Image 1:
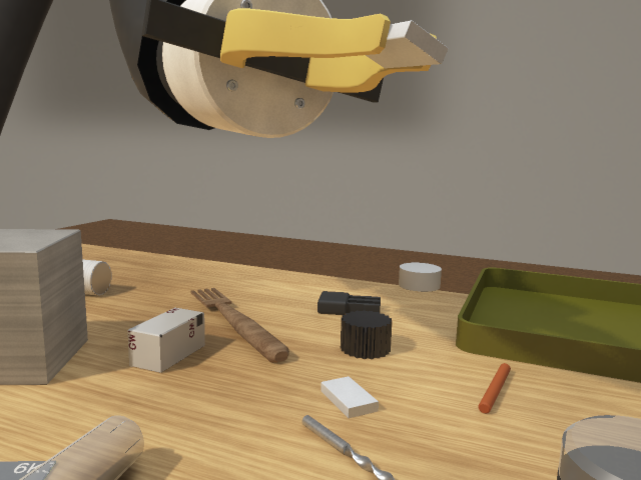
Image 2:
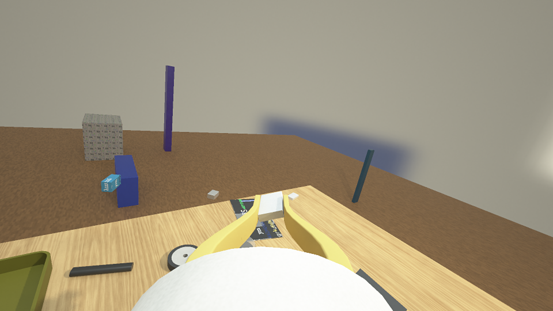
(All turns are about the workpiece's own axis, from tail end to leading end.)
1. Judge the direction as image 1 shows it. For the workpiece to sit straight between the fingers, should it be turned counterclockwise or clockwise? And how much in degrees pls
counterclockwise, 13°
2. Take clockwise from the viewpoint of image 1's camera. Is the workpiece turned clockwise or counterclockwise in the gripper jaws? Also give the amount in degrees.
clockwise, 13°
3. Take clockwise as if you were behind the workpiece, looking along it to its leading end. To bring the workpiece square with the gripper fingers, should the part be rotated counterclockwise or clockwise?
clockwise
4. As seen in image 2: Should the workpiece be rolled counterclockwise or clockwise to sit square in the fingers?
clockwise
